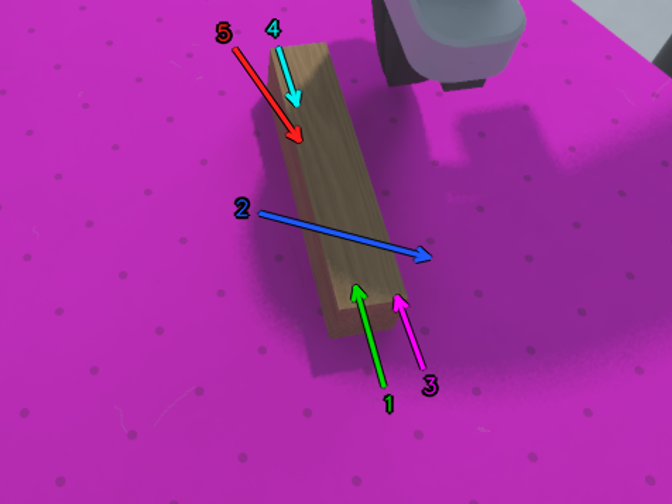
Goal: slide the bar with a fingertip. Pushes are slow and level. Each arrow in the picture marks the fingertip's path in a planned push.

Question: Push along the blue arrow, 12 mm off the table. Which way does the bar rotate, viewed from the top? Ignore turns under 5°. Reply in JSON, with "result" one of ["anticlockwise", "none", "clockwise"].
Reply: {"result": "anticlockwise"}
